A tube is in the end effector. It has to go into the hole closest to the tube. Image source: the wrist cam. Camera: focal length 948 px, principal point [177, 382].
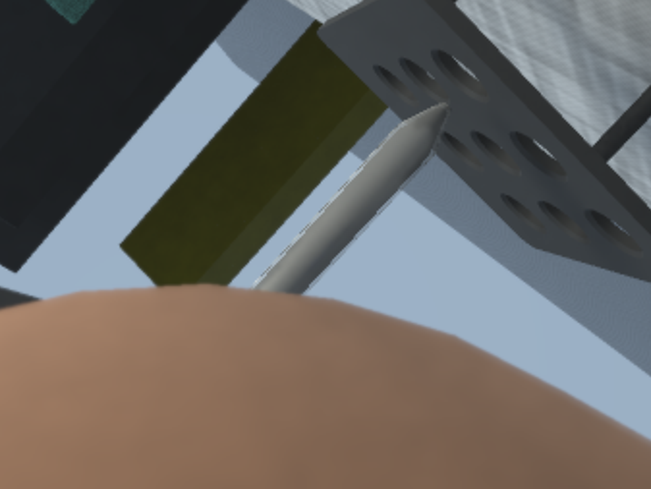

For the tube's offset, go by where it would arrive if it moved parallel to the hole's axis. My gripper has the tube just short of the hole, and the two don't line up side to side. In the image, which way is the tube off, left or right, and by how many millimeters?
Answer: Right, 1.8 mm
